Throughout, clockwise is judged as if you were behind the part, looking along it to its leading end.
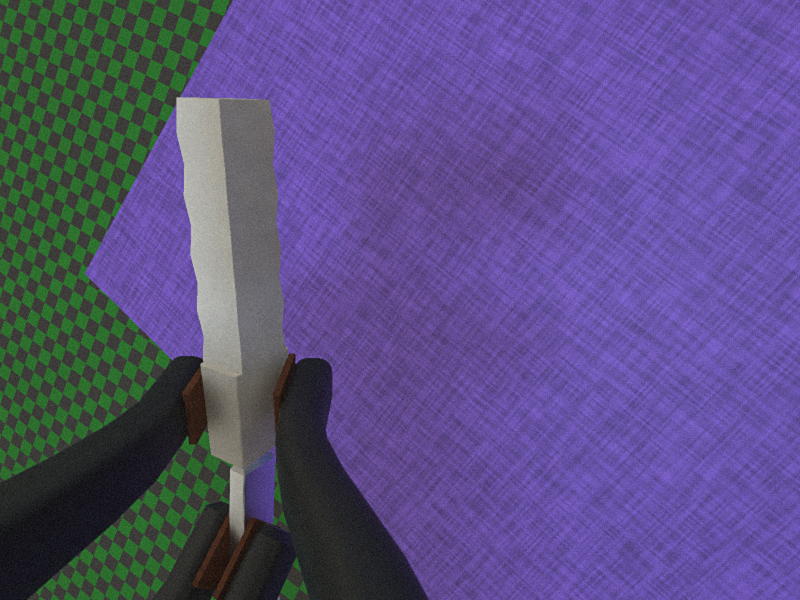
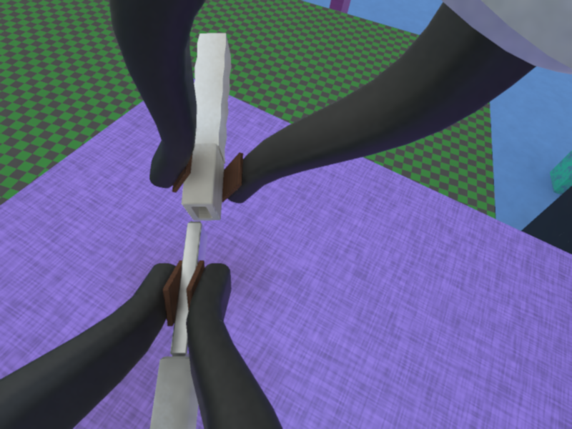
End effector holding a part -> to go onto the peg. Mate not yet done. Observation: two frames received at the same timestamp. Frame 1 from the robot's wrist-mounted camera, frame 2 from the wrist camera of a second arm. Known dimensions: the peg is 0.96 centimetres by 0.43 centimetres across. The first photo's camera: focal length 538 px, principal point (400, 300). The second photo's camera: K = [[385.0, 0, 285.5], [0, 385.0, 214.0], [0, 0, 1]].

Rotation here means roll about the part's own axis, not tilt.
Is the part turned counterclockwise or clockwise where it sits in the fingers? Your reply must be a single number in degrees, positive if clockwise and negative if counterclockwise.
31
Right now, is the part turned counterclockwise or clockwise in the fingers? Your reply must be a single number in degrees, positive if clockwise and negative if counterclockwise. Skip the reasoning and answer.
31
